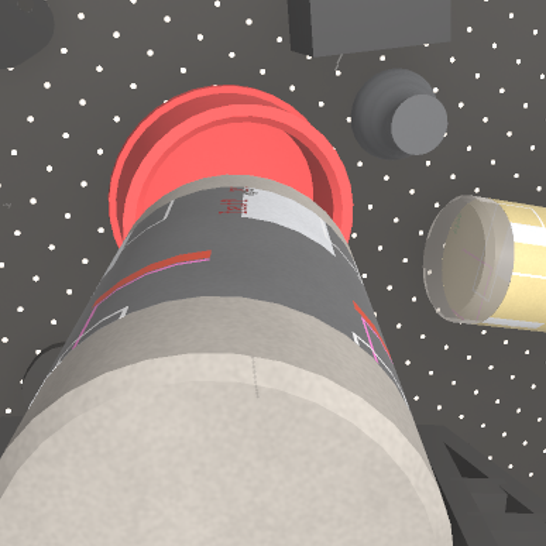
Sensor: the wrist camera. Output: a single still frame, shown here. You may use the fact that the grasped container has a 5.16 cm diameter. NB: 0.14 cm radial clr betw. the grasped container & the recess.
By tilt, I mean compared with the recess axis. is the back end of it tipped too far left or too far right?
left
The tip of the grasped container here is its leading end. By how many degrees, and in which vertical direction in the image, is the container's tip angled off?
2° down
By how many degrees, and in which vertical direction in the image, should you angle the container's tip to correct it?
2° up
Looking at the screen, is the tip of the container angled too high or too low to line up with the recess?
Too low
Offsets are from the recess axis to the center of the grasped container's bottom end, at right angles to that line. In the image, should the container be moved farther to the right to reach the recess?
Yes
